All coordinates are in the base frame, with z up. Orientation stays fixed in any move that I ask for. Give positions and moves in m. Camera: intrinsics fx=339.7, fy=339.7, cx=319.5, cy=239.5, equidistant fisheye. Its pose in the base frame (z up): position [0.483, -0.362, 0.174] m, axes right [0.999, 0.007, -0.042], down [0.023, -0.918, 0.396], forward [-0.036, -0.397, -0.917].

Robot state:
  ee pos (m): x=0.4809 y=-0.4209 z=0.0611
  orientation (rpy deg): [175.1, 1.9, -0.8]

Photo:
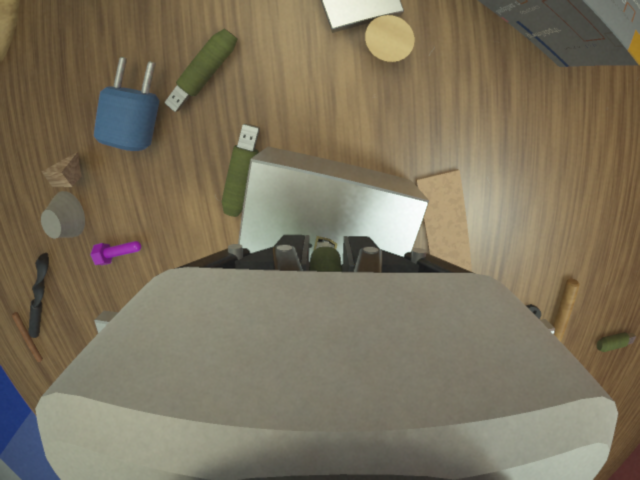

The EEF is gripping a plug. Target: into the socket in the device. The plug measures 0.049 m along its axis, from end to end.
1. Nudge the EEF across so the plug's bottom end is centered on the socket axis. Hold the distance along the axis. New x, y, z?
x=0.4807 y=-0.4209 z=0.0611

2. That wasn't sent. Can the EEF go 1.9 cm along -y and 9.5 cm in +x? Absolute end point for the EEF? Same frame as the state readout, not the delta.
x=0.5759 y=-0.4399 z=0.0611
